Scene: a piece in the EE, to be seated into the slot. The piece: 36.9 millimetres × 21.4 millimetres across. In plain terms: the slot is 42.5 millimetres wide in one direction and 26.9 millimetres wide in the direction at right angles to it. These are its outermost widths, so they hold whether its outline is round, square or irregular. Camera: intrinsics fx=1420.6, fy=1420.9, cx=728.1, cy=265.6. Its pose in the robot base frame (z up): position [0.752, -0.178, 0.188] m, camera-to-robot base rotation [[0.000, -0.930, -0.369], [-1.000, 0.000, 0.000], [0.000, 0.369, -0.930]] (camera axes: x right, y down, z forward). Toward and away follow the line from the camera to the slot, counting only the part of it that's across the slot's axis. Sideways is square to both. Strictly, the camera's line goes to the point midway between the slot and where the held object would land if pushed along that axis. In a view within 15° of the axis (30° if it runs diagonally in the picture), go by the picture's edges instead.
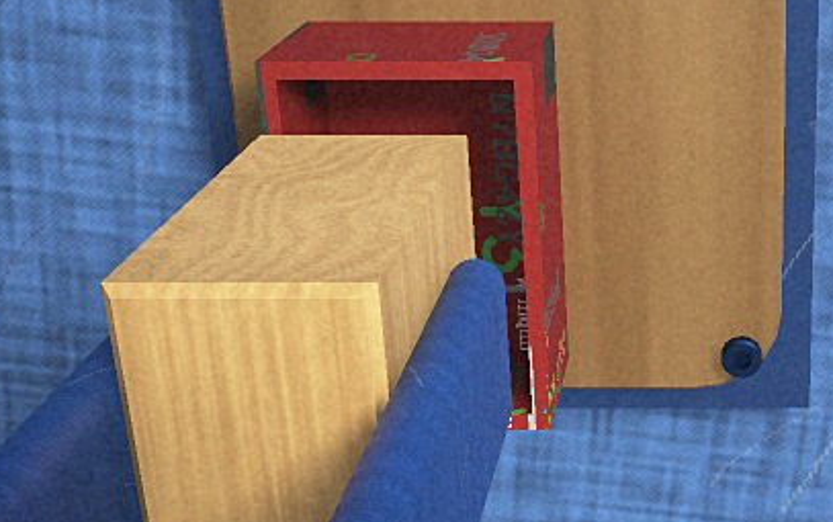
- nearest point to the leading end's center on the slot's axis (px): (382,303)
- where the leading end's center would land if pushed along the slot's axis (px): (409,248)
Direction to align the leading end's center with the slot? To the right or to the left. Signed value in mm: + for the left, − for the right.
-0.4
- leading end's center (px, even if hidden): (381,296)
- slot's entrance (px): (410,254)
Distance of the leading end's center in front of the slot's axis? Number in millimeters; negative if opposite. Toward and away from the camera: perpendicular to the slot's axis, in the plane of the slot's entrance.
0.7
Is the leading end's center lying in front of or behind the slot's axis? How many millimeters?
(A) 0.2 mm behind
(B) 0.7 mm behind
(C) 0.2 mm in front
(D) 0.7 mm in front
D
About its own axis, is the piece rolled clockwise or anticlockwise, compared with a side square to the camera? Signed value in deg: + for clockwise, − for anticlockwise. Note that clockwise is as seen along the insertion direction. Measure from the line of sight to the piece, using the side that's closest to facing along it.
-32
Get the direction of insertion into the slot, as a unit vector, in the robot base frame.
[0.00, 0.00, -1.00]
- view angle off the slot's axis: 25 degrees
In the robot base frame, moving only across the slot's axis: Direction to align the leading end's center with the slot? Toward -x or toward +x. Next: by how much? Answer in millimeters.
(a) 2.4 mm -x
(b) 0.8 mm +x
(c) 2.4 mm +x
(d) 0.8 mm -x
d
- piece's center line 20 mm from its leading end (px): (334,377)
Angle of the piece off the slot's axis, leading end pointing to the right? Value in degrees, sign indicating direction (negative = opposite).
0
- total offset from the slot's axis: 0.8 mm
